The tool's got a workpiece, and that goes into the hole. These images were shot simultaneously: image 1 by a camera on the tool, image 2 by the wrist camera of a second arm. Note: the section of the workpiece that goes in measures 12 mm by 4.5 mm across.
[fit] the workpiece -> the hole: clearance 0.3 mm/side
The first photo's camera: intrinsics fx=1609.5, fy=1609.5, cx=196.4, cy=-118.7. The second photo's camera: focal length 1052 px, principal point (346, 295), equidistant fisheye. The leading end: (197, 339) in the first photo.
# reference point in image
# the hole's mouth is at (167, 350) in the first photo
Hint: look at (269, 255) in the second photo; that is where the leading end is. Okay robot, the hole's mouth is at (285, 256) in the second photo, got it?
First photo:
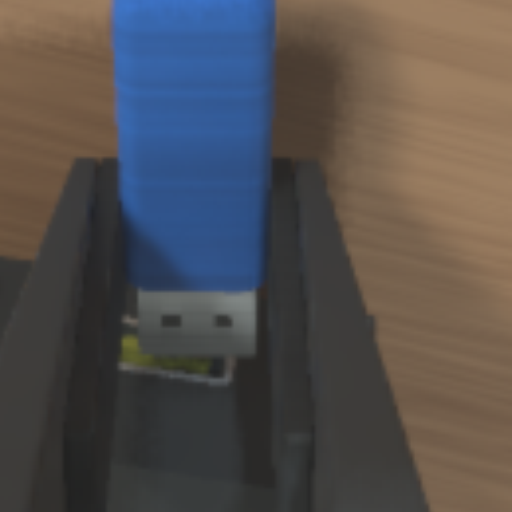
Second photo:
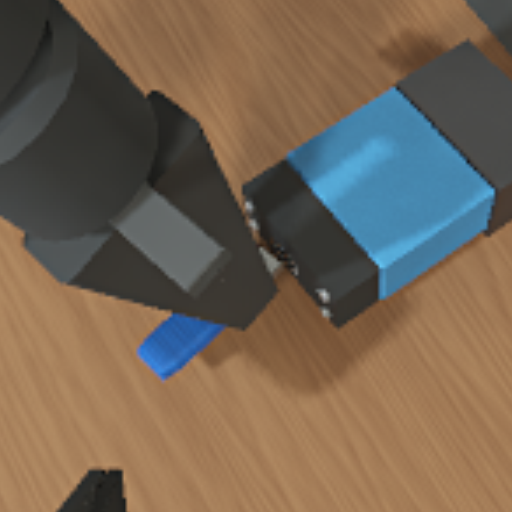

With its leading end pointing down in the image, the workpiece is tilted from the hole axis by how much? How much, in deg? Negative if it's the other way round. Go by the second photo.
-8.5
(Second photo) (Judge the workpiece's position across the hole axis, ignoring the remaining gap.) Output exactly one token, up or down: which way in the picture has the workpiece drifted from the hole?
up
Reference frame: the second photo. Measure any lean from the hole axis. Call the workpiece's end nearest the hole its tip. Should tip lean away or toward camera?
toward
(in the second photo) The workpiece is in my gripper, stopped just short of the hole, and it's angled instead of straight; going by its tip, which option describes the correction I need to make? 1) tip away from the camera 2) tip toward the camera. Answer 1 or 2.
2
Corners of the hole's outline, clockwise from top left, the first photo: (111, 321), (228, 339), (225, 379), (106, 360)
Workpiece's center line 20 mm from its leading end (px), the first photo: (196, 207)
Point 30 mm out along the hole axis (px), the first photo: (214, 153)
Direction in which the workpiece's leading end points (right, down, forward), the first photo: [0.01, 0.80, 0.59]
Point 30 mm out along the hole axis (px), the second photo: (208, 307)
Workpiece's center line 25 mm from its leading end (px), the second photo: (213, 307)
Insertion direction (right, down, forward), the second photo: [0.80, -0.55, 0.25]
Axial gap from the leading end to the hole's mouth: 4.2 mm
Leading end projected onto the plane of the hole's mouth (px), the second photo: (280, 248)
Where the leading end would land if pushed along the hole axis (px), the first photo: (191, 364)
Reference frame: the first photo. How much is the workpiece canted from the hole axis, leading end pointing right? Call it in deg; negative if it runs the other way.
9.4
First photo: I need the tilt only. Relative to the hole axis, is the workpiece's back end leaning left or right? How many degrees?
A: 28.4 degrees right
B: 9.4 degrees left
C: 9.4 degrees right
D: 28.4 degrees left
B
